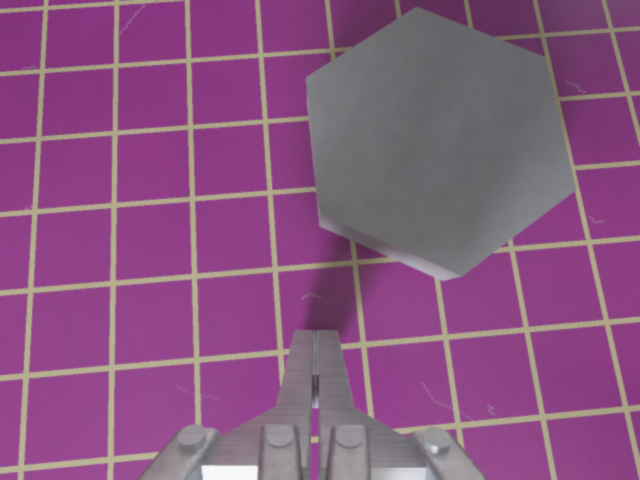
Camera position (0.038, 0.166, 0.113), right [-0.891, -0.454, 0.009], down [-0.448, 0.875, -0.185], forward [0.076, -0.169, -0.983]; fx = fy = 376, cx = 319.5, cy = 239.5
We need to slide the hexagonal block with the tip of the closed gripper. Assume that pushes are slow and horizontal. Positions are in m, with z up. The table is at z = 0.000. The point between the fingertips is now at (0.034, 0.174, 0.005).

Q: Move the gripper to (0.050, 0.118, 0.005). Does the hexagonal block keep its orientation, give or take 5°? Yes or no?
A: No
